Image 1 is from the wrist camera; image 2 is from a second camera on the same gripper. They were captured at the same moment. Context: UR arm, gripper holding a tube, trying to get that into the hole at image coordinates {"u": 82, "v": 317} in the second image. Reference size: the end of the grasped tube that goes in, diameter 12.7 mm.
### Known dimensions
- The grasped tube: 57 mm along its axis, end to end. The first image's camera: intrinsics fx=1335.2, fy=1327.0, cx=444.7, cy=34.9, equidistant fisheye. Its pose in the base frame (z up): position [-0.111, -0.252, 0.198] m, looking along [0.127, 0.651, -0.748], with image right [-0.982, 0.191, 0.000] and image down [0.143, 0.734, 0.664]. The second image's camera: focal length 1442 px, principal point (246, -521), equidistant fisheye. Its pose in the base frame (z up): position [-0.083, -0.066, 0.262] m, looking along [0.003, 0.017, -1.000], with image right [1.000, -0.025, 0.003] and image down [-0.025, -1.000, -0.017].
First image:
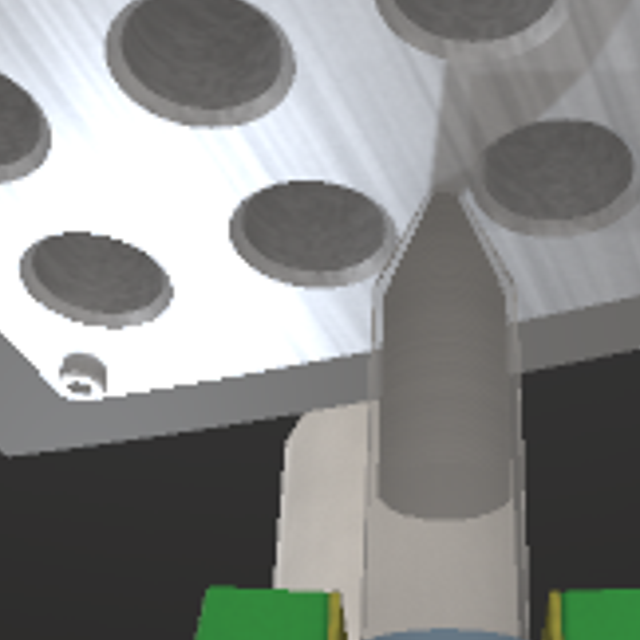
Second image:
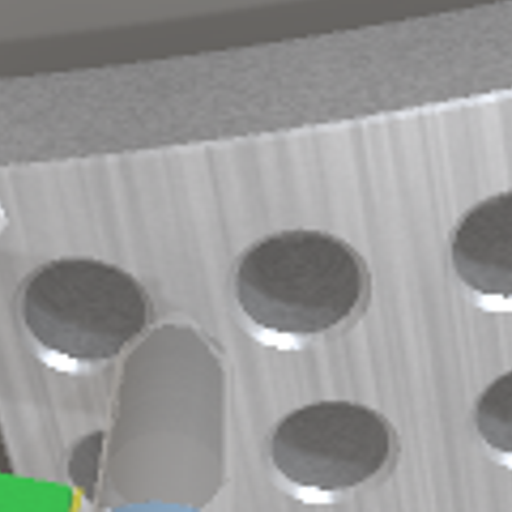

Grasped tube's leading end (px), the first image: (444, 194)
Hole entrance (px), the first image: (559, 181)
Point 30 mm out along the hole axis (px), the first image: (580, 457)
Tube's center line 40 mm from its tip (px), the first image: (445, 591)
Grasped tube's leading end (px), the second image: (176, 323)
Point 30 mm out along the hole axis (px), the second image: (53, 469)
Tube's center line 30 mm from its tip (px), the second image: (166, 467)
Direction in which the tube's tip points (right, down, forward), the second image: [-0.01, 0.06, 1.00]
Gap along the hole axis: 0.2 mm
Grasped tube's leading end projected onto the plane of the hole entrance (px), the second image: (177, 322)
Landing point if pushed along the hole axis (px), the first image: (444, 192)

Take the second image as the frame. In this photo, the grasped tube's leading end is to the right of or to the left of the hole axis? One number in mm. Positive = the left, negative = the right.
-10.8

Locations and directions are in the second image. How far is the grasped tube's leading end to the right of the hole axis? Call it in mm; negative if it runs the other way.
10.8

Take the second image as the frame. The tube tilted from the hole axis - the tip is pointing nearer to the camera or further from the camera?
Further

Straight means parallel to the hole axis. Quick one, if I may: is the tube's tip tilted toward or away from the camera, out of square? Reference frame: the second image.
Away

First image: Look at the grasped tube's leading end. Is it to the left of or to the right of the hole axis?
Left

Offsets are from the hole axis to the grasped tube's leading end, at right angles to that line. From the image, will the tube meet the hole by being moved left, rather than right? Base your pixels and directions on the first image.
No

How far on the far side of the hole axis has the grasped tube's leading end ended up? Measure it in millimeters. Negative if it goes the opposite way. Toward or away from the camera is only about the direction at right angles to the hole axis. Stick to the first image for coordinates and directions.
0.9
